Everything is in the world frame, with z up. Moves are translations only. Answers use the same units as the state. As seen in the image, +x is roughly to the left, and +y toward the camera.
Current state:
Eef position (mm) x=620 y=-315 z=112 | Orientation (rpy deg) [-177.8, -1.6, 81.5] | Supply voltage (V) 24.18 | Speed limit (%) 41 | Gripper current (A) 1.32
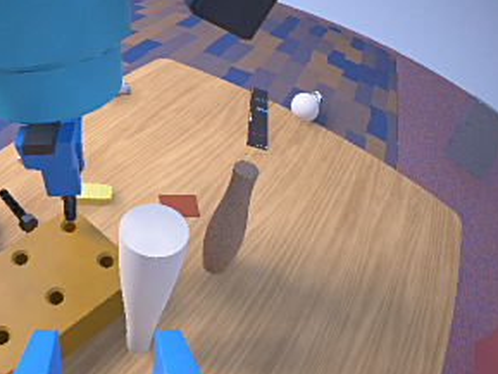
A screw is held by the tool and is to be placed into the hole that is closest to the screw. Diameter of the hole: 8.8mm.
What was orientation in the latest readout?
[-177.8, -1.6, 81.5]
